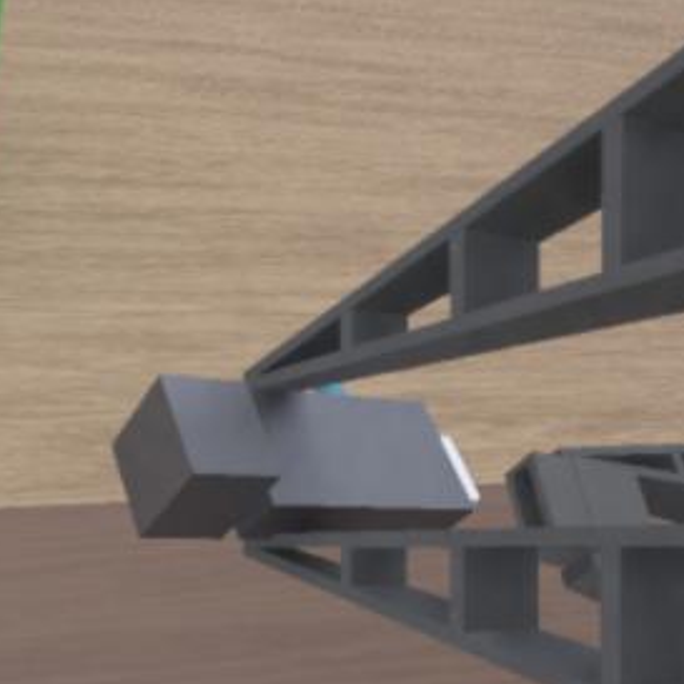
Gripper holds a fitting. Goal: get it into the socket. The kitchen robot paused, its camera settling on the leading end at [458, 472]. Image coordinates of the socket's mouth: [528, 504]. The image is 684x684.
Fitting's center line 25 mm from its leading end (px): [356, 467]
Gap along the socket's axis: 13.5 mm
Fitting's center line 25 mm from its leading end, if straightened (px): [340, 446]
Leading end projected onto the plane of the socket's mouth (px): [519, 485]
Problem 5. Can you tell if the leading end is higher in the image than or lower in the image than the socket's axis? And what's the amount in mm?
3.1 mm higher
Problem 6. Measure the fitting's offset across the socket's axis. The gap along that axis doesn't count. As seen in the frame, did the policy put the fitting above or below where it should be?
Above
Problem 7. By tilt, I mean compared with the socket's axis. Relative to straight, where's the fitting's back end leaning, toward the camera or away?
It's leaning toward the camera.
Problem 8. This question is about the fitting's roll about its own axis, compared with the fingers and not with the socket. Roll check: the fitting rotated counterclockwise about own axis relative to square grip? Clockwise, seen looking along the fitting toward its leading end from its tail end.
Yes
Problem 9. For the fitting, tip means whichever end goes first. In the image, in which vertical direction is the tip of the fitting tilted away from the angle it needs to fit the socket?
Up
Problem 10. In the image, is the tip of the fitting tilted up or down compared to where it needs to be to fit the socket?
up
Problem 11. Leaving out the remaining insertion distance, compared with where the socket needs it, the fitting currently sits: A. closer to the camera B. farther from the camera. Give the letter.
B
